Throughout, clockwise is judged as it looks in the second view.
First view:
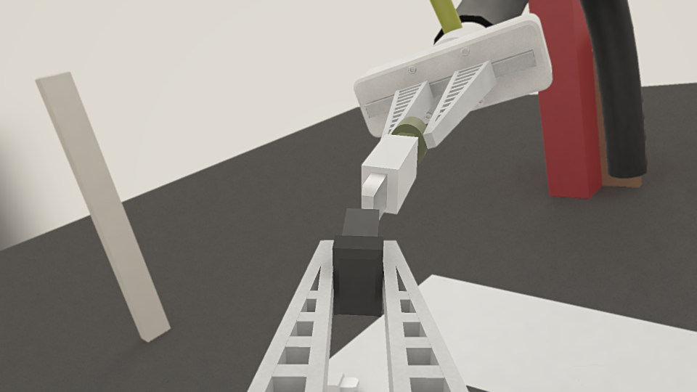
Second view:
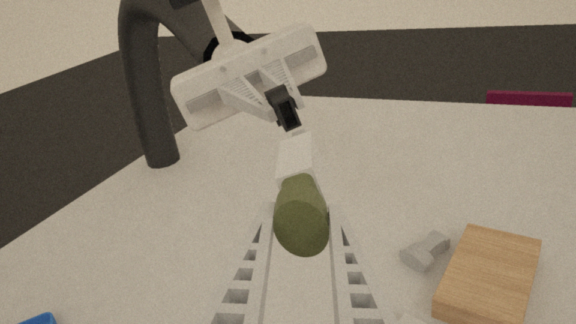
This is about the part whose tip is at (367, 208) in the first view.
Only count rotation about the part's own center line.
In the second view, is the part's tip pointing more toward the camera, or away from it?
Away
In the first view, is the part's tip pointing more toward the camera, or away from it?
Toward
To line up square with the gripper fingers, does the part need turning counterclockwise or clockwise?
Clockwise
